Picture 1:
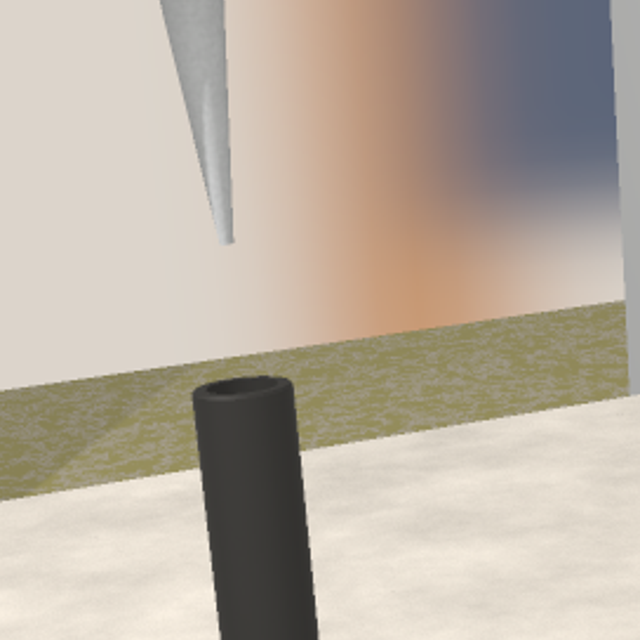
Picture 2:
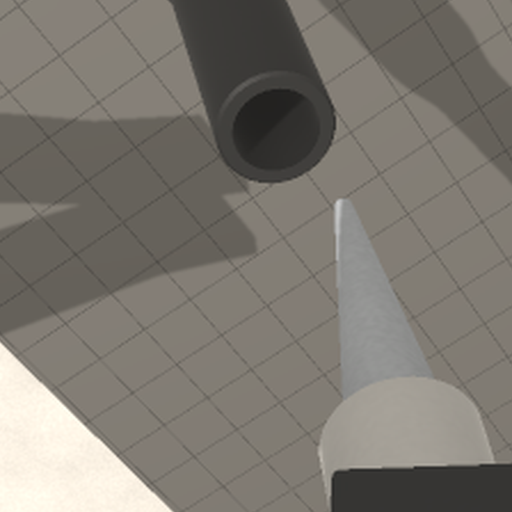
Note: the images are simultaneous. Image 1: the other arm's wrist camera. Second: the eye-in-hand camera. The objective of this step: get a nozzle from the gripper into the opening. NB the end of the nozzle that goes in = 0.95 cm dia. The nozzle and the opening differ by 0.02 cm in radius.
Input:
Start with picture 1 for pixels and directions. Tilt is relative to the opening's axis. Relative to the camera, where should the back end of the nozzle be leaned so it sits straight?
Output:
Away from the camera
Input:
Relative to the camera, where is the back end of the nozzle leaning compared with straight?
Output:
Toward the camera
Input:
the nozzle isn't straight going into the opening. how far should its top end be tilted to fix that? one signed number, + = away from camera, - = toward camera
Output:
+5°
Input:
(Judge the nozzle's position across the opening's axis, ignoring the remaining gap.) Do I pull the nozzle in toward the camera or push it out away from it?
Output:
Pull it in toward the camera, 3.7 mm.
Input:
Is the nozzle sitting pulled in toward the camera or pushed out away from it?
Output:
Pushed out away from the camera, 3.7 mm.
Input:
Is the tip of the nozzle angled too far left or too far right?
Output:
Too far right
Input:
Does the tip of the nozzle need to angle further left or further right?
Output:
Further left
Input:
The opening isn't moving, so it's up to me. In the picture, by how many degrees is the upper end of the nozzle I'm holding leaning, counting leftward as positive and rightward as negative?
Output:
2°
